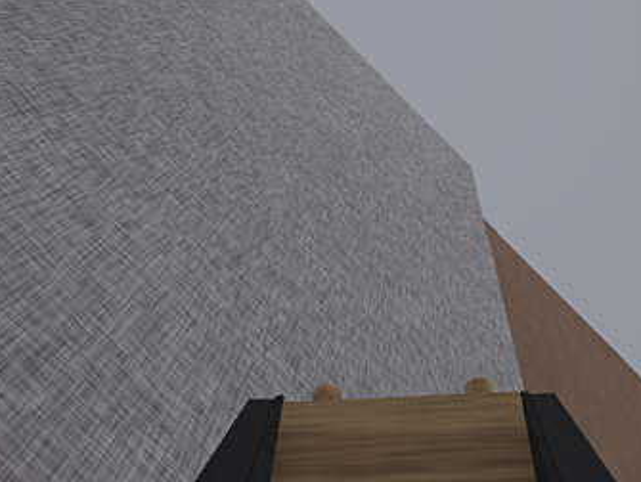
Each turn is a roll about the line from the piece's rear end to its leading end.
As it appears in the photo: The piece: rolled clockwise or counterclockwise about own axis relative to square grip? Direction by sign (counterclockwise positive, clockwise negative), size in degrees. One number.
3

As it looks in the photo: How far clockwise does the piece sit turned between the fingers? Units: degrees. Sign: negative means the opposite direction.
-3

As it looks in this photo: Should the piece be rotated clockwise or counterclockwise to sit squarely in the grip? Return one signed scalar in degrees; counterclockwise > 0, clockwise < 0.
-3

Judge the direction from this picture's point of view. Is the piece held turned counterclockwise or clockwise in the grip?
counterclockwise
